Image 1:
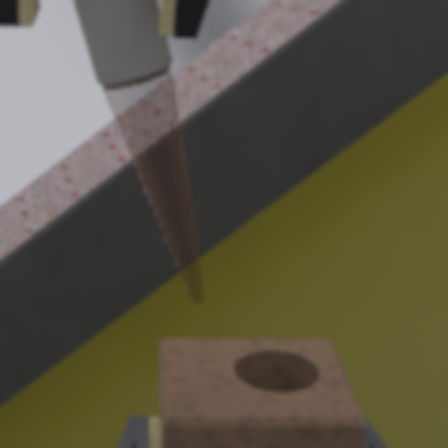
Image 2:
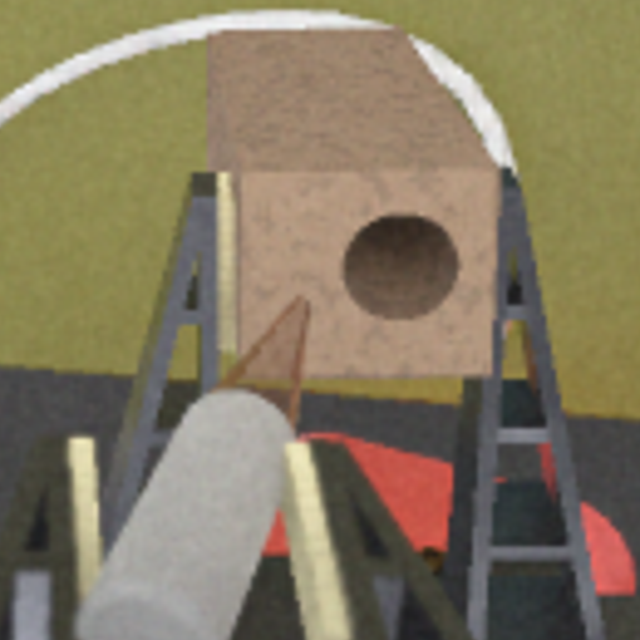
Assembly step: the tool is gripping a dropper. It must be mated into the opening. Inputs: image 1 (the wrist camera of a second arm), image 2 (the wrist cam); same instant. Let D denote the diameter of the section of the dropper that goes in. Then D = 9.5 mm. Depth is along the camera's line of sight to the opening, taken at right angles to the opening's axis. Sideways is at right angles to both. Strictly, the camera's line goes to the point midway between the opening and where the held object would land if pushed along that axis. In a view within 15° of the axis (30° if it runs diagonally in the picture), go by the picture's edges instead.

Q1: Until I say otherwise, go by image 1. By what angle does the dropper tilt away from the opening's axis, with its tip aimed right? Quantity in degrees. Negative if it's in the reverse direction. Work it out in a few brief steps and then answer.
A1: Tip at (198, 301)
30 mm back along its center line: (144, 106)
If it were straight, that would be at (204, 99)
The difference has a component of 59.3 px left
At about 7.39 px/mm, that's 59.3 / 7.39 = 8.0 mm
Its back end leans asin(8.0 / 30) = 15° that way, so its tip points right
So: 15
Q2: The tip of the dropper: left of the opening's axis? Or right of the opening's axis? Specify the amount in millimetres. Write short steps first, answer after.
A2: Tip at (198, 301), opening at (276, 370)
Gap along the axis ≈ 11.5 mm
Pushed straight in, it lands at (196, 369)
Its miss has a component of 80.2 px left
Scale that way ≈ 6.59 px/mm
Offset = 80.2 / 6.59 = 12.2 mm
So: Left, 12.2 mm
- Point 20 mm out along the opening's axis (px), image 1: (285, 248)
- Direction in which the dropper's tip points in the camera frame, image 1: [0.27, 0.89, 0.38]
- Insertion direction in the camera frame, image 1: [0.00, 0.91, 0.41]
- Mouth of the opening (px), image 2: (400, 267)
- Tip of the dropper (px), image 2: (301, 304)
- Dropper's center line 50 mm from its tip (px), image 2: (200, 524)
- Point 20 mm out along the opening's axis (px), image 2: (433, 339)
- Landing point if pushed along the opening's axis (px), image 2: (290, 265)
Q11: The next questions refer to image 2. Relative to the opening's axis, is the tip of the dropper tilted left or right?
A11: Right
